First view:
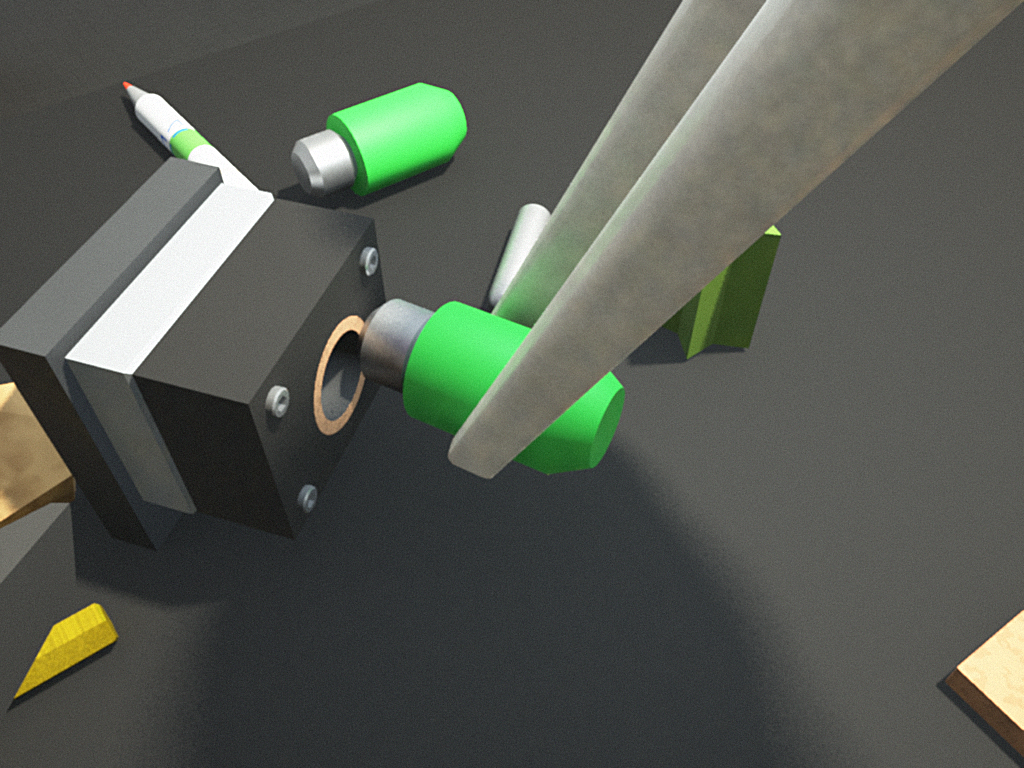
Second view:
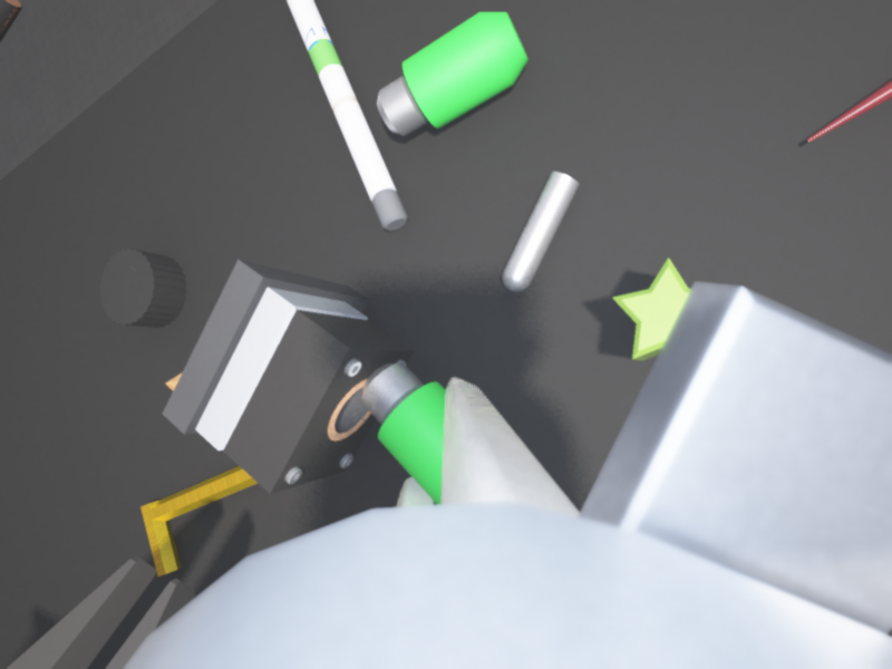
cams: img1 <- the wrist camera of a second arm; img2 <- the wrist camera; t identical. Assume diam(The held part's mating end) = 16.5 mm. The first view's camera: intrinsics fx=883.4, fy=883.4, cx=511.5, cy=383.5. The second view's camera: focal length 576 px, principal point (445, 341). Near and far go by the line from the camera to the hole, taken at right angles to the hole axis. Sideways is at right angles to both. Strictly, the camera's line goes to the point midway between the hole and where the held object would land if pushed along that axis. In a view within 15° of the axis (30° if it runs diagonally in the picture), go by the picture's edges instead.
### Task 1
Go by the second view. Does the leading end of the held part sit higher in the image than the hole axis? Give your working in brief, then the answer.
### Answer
Leading end at (378, 378), hole at (355, 409)
Gap along the axis ≈ 1.2 mm
Pushed straight in, it lands at (375, 375)
Its miss has a component of 38.4 px up in the image
Scale that way ≈ 3.45 px/mm
Offset = 38.4 / 3.45 = 11.1 mm
=> yes
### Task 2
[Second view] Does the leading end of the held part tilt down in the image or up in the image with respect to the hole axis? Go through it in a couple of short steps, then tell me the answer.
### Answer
Leading end at (378, 378)
20 mm back along its center line: (423, 426)
If it were straight, that would be at (431, 416)
The difference has a component of 12.3 px down in the image
At about 3.6 px/mm, that's 12.3 / 3.6 = 3.4 mm
Its back end leans asin(3.4 / 20) = 10° that way, so its leading end points up in the image
=> up
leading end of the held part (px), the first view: (374, 335)
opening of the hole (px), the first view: (342, 375)
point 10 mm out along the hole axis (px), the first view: (393, 387)
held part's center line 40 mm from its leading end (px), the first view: (562, 410)
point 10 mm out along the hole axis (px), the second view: (380, 428)
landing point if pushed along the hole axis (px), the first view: (368, 334)
